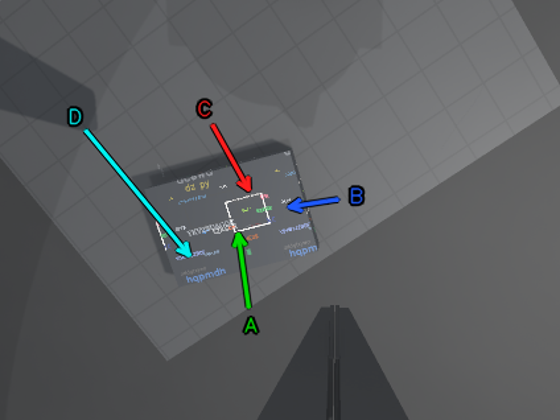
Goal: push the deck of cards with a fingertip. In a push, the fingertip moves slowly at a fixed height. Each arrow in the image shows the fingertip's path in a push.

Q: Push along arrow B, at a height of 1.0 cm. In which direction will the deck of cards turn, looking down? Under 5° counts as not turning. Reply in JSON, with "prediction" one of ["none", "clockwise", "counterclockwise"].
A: {"prediction": "none"}
